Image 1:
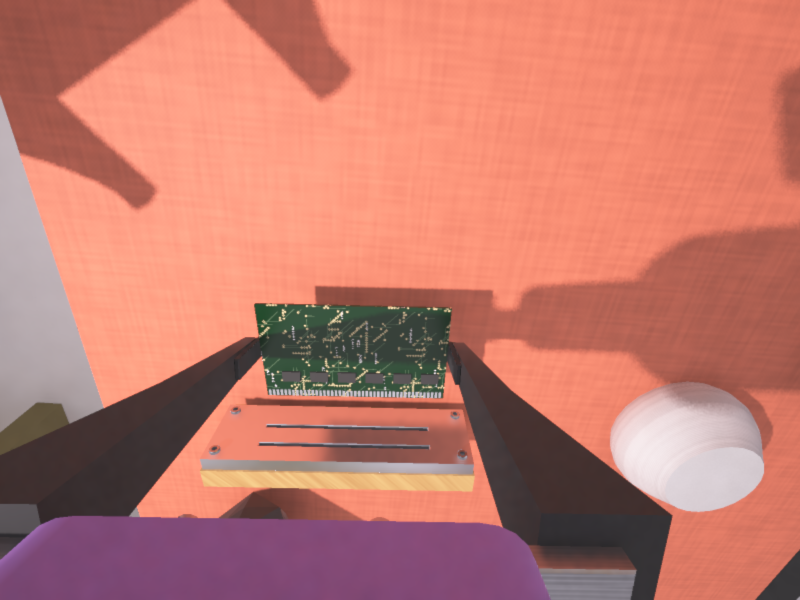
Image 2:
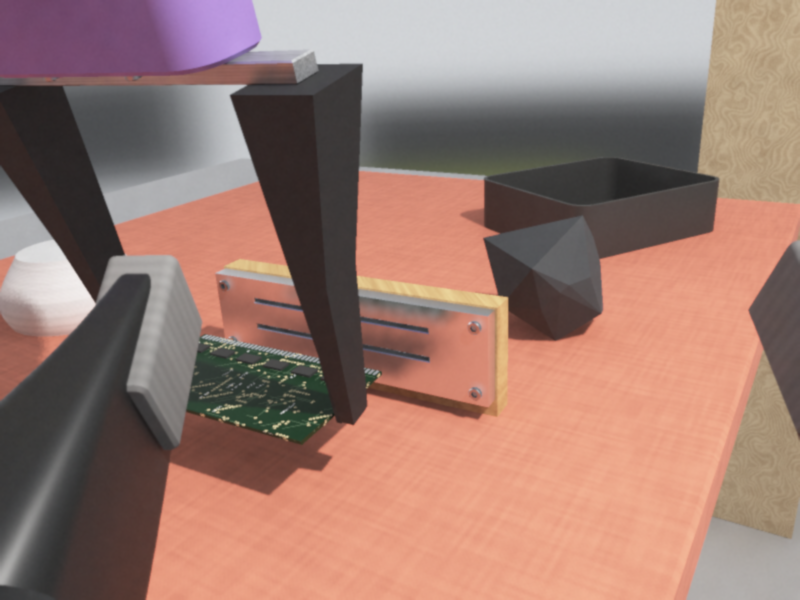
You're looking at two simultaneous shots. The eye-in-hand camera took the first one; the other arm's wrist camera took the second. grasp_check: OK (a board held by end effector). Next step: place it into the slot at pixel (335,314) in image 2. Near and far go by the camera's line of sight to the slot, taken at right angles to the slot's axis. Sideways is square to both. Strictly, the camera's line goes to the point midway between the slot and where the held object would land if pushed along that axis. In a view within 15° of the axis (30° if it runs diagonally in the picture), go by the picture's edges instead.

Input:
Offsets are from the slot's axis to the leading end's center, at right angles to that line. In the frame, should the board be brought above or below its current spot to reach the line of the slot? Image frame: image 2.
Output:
Above

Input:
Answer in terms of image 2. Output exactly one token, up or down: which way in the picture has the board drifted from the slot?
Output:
down

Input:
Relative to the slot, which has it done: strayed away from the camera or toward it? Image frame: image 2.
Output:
away
